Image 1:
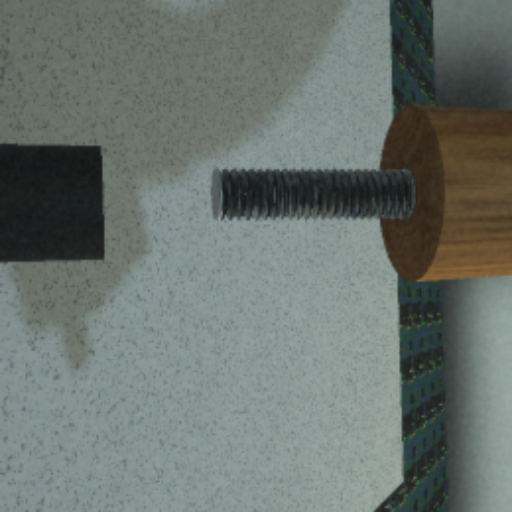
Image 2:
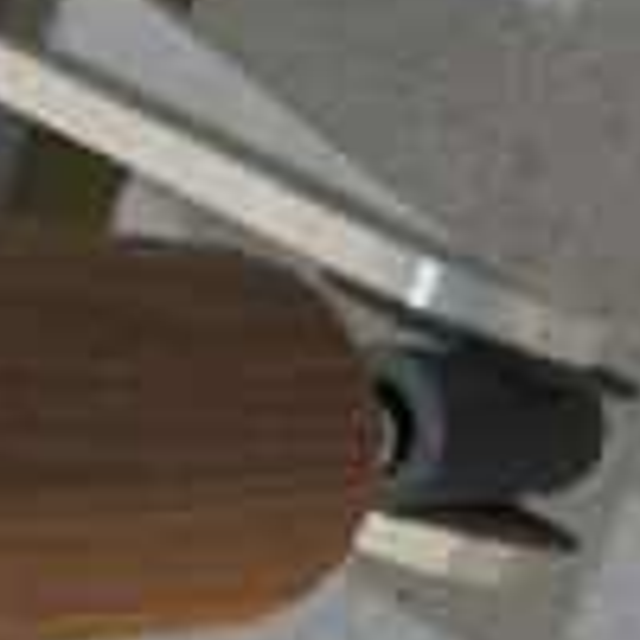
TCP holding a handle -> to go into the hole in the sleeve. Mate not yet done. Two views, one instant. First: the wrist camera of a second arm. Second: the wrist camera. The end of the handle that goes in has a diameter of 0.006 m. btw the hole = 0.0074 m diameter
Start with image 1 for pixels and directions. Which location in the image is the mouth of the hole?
(102, 203)
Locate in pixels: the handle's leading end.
(214, 194)
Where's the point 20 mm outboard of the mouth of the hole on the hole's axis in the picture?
(296, 202)
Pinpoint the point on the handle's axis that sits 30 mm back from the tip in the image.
(461, 193)
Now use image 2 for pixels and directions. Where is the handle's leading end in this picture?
(351, 436)
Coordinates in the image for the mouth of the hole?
(363, 426)
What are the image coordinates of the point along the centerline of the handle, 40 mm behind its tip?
(45, 437)
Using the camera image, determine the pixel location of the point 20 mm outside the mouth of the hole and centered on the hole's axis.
(243, 427)
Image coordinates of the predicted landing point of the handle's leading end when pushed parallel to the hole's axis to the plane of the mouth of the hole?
(415, 435)
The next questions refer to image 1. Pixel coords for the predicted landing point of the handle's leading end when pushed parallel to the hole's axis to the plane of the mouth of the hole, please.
(102, 194)
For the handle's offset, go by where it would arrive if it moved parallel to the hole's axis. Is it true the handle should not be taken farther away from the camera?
Yes
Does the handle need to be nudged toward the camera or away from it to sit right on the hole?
Toward it
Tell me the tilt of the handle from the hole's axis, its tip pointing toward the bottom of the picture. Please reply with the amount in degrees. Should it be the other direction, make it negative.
0
